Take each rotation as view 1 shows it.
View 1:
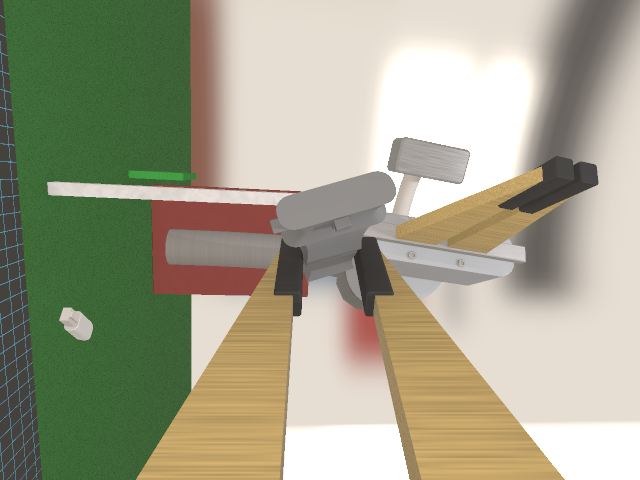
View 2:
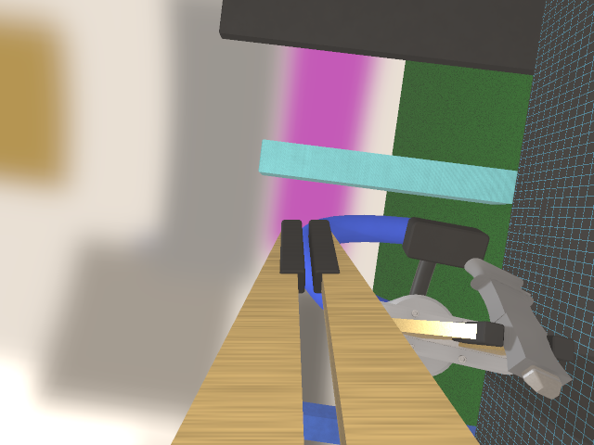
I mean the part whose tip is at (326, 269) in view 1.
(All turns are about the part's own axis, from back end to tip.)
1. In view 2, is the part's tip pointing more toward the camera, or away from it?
toward
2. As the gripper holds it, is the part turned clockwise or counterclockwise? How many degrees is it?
17 degrees counterclockwise
